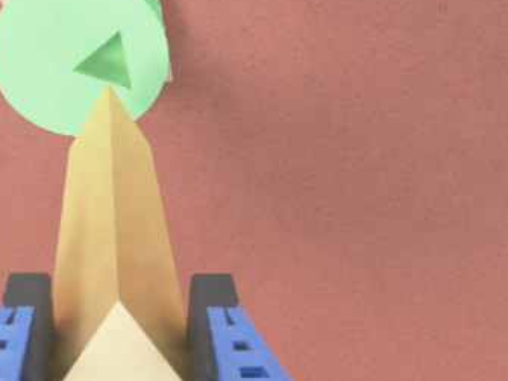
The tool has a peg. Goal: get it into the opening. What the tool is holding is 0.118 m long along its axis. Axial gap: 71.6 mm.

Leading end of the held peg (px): (109, 125)
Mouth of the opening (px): (107, 64)
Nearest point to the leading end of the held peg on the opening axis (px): (102, 134)
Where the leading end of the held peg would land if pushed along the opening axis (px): (113, 58)
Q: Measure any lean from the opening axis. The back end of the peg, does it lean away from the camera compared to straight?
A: No
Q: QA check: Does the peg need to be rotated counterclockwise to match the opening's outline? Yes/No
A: No
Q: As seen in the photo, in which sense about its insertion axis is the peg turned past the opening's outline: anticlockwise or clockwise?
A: anticlockwise
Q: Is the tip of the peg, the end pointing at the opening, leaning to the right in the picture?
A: No
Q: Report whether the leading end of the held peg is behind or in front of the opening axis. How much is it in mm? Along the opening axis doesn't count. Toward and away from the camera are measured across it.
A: 4 mm in front
